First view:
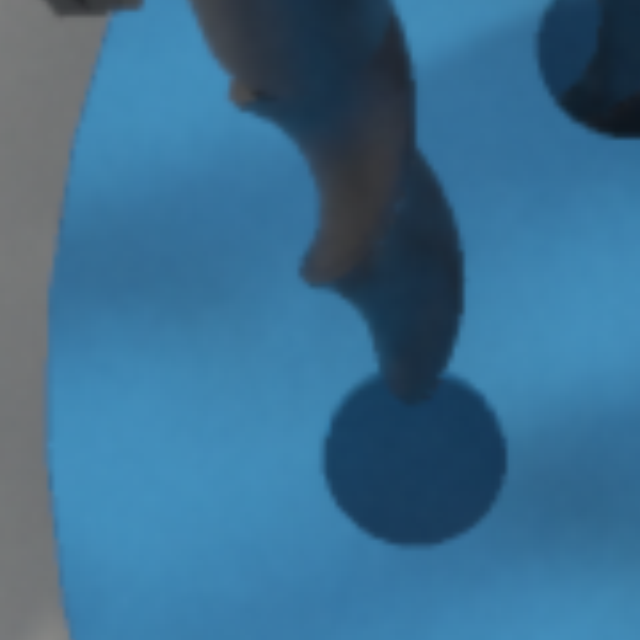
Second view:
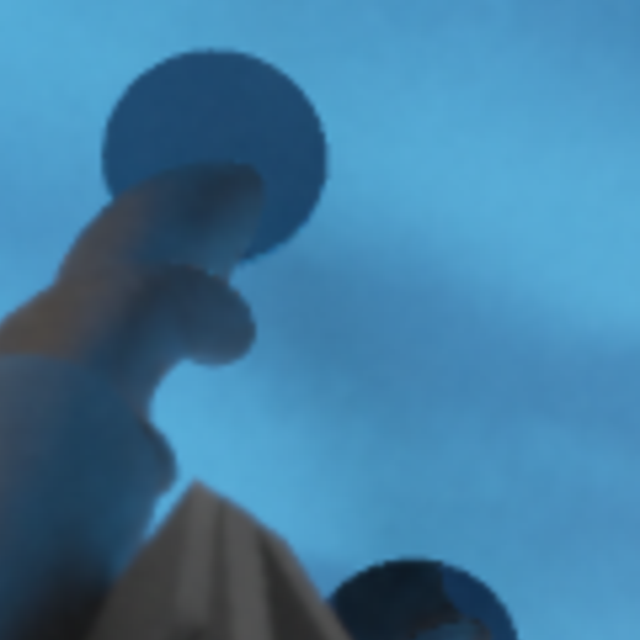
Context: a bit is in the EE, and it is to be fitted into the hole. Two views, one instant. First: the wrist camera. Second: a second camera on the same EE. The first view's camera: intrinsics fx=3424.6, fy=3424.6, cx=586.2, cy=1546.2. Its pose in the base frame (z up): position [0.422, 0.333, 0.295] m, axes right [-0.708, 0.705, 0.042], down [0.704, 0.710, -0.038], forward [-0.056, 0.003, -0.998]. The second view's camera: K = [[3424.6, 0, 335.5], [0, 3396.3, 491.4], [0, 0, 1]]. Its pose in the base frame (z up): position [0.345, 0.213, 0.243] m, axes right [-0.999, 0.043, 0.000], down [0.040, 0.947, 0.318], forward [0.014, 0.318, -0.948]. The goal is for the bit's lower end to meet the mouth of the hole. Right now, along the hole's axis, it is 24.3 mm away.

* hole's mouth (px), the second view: [214, 160]
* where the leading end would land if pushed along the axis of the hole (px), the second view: [214, 150]

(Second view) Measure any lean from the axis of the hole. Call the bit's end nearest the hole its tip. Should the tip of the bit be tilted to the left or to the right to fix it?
The tip should be tilted to the left.

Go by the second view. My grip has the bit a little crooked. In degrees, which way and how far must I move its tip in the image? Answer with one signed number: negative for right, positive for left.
6°
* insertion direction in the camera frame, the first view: [-0.04, 0.04, 1.00]
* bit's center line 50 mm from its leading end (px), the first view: [300, 19]
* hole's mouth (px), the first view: [414, 455]

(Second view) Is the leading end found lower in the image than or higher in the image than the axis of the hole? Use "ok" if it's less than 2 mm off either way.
ok

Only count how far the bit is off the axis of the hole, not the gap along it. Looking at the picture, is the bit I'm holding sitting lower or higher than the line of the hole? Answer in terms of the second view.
higher
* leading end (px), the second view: [199, 243]
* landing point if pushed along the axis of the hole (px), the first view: [408, 449]
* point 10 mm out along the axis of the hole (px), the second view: [209, 196]
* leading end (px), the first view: [405, 330]
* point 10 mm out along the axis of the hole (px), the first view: [413, 409]

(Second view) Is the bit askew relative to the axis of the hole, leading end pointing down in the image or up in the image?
down

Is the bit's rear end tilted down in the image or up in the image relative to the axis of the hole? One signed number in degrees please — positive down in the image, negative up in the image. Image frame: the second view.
-3

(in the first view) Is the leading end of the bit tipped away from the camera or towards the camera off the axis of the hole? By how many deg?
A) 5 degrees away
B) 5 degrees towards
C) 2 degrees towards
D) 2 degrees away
D
